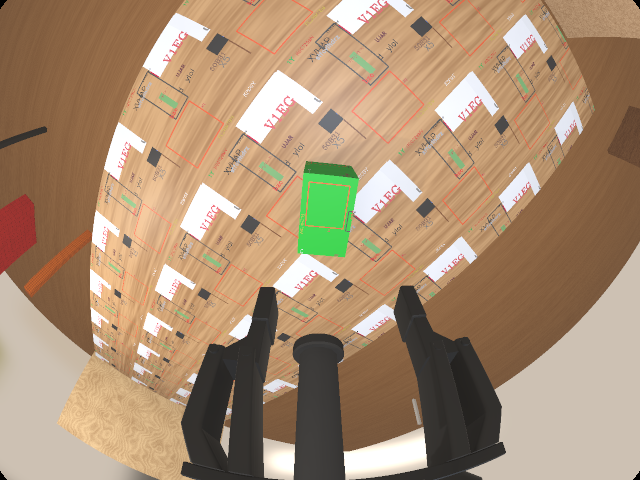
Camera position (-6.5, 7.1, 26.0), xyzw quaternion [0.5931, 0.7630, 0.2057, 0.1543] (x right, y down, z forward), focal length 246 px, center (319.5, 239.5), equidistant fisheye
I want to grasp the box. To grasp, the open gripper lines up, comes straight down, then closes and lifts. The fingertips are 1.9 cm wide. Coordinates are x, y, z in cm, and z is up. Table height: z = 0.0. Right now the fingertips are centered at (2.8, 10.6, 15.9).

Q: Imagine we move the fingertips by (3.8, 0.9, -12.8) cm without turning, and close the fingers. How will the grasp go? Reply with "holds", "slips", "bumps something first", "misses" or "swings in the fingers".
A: holds

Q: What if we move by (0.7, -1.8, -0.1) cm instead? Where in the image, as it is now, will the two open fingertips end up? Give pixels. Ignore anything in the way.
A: (245, 301) and (363, 302)

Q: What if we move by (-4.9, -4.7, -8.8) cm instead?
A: (245, 165) and (334, 163)
